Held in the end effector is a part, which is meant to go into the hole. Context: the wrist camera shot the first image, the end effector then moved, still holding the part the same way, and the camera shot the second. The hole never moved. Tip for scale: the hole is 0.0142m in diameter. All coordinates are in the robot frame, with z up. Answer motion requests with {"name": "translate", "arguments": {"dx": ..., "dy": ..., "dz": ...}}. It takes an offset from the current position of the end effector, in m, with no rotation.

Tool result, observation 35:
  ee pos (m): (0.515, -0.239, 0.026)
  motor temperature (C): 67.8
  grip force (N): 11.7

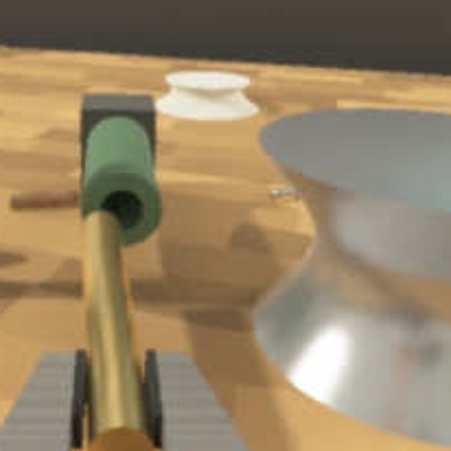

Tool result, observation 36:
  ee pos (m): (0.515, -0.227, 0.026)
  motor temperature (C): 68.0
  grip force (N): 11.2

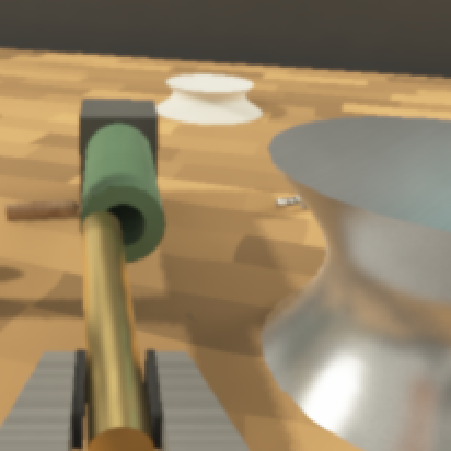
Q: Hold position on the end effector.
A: {"name": "translate", "arguments": {"dx": 0.000, "dy": 0.000, "dz": 0.000}}
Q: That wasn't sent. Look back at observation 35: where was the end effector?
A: (0.515, -0.239, 0.026)
